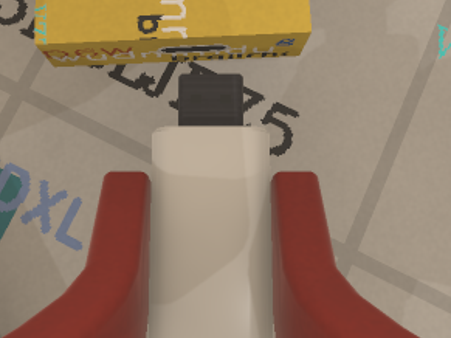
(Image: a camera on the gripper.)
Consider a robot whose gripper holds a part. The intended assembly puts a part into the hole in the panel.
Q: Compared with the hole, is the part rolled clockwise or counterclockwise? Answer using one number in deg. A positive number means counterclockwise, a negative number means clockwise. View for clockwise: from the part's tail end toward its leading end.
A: 1
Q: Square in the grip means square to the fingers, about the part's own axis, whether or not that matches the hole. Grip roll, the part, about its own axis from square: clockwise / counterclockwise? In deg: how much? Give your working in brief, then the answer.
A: Across its leading end, its midline runs from [178, 74] to [242, 74]
Square in the fingers, that would run from [178, 74] to [242, 74]
So it's rolled about 0°
=> 0°
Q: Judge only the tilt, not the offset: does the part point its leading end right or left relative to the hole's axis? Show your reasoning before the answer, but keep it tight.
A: Leading end at [210, 74]
30 mm back along its center line: [210, 325]
If it were straight, that would be at [223, 325]
The difference has a component of 12.3 px left
At about 8.48 px/mm, that's 12.3 / 8.48 = 1.5 mm
Its tail end leans asin(1.5 / 30) = 3° that way, so its leading end points right
=> Right
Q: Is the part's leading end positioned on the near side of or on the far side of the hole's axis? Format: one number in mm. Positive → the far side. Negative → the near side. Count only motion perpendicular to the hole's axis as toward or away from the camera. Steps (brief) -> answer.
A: Leading end at [210, 74], hole at [193, 49]
Gap along the axis ≈ 4.4 mm
Pushed straight in, it lands at [209, 41]
Its miss has a component of 6.9 px to the near side
Scale that way ≈ 1.75 px/mm
Offset = 6.9 / 1.75 = 3.9 mm
=> -3.9
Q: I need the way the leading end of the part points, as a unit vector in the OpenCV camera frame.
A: [0.00, -0.96, 0.29]
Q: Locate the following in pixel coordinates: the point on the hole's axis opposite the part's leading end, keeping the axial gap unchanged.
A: [195, 81]
